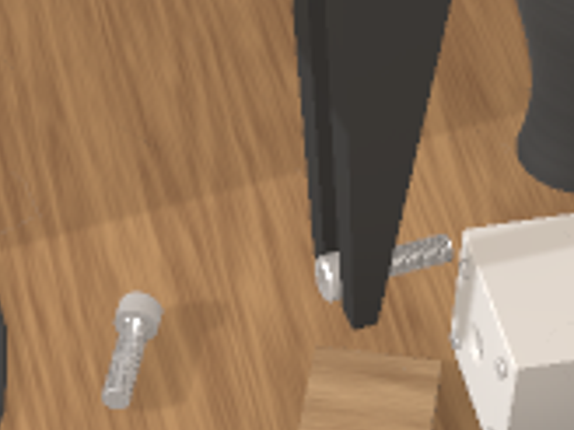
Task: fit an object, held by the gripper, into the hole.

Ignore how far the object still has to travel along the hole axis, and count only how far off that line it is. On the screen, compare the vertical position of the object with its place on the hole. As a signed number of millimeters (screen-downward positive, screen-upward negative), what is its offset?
-20.2 mm
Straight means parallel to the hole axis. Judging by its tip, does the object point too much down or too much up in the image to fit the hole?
up
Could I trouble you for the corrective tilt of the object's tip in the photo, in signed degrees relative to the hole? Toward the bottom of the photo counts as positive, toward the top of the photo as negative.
+6.1°
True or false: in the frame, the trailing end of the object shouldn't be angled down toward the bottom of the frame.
True
